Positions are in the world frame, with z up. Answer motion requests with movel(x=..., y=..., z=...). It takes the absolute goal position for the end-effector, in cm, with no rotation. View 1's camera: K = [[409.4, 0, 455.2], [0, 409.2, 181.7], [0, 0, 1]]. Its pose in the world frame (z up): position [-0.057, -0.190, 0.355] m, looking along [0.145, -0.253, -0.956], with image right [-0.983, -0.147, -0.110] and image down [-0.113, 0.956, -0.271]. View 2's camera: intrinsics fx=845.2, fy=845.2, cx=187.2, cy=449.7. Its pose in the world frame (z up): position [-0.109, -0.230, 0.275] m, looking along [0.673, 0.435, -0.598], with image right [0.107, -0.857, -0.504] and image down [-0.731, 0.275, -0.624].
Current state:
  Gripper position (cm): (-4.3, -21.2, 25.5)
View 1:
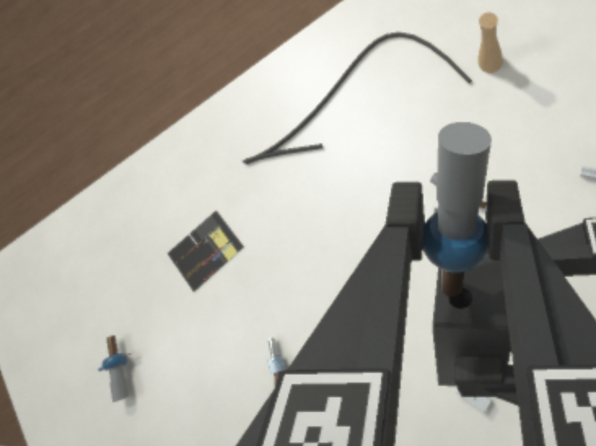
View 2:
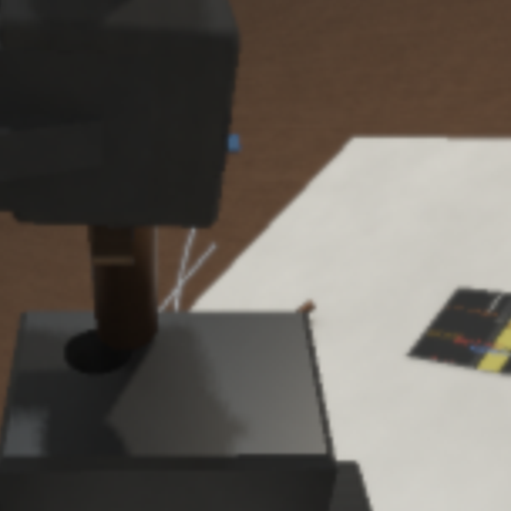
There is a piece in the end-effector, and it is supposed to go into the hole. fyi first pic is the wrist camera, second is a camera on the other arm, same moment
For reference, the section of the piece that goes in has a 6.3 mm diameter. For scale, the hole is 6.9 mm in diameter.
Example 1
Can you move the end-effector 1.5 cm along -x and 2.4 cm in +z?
movel(x=-5.8, y=-21.2, z=27.9)
